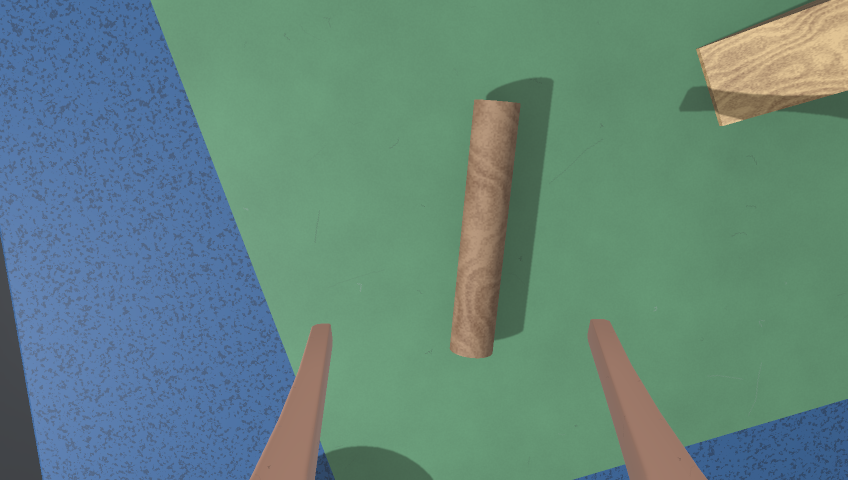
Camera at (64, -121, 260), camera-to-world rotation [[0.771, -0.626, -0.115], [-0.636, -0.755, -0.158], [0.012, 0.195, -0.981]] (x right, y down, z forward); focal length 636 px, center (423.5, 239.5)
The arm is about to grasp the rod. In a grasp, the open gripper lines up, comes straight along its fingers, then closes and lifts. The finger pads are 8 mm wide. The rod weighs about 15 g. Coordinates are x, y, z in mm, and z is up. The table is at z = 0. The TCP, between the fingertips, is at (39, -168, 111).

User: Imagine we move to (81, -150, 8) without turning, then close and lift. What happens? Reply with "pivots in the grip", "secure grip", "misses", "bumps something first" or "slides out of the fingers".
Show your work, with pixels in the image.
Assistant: Open fingertips: (415, 145) and (575, 143)
Their height above the table: 8 mm
Way in: clear.
The fingers overlap it by 13 mm from their tips.
Width at the pads: 18 mm
Once gripped, the pads press on it about 5° from head-on.
Weight: about 15 g
Center of mass: (483, 230)
The pads can hold that.
Answer: secure grip

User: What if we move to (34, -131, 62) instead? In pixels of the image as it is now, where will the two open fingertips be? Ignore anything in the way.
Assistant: (262, 202) and (463, 199)

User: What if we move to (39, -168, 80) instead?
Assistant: (345, 296) and (560, 293)

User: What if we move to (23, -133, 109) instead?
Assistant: (185, 265) and (445, 261)

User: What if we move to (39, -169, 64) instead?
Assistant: (353, 284) and (550, 280)
